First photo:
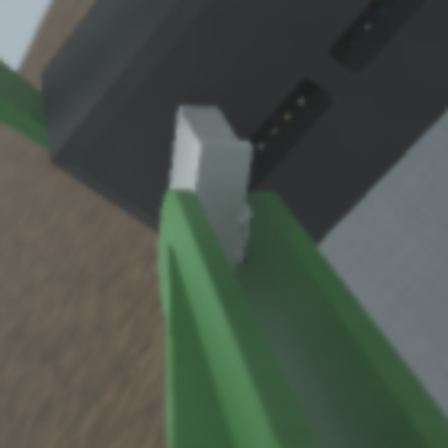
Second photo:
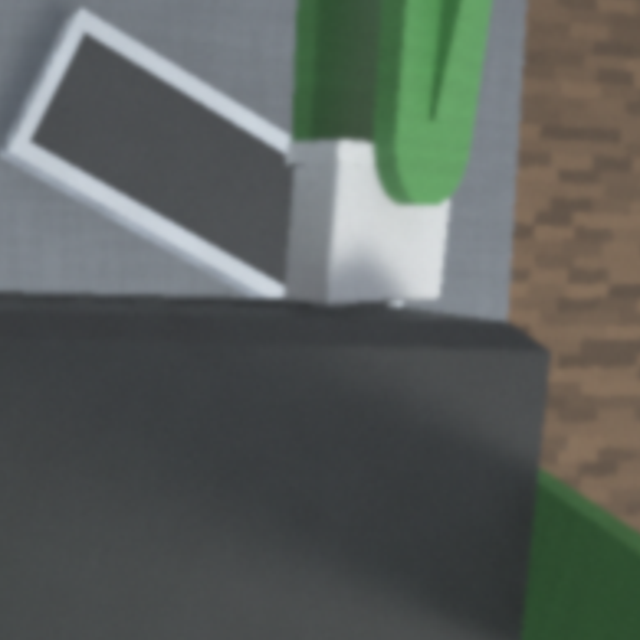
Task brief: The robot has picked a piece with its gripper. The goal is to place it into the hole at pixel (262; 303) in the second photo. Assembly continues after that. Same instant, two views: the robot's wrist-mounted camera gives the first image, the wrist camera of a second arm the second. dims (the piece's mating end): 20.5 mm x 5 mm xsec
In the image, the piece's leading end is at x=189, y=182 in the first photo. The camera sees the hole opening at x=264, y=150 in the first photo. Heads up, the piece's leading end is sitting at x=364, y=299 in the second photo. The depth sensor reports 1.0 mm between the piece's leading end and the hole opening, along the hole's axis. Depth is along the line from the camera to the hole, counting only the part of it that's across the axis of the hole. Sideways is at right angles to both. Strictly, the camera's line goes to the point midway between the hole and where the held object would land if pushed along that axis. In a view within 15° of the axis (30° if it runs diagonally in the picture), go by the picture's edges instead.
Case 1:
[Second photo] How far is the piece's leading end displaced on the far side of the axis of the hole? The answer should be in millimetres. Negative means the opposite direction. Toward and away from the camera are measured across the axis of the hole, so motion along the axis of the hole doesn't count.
-1.7

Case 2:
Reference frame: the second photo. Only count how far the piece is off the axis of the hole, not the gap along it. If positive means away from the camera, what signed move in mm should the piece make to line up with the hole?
+1.7 mm

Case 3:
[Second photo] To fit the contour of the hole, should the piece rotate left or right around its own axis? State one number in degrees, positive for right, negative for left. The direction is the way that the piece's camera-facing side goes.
-34

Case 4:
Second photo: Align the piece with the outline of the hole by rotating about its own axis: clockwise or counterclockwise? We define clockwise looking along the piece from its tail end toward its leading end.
clockwise

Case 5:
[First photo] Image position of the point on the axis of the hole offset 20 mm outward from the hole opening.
x=319, y=226

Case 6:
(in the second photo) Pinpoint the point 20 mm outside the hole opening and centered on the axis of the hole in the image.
x=273, y=118

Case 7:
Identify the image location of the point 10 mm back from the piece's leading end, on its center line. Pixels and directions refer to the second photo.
x=373, y=202

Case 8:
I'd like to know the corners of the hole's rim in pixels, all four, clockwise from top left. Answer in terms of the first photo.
x=305, y=75, x=336, y=99, x=226, y=220, x=195, y=199

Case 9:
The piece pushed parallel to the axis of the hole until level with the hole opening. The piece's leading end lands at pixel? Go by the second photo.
x=363, y=309

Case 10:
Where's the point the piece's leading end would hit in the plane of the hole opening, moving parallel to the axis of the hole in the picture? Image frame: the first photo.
x=188, y=178

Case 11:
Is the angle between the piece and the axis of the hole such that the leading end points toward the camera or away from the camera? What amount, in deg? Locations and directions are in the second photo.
away, 2 degrees

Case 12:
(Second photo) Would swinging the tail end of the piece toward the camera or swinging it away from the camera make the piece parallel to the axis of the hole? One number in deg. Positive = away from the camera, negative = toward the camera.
2
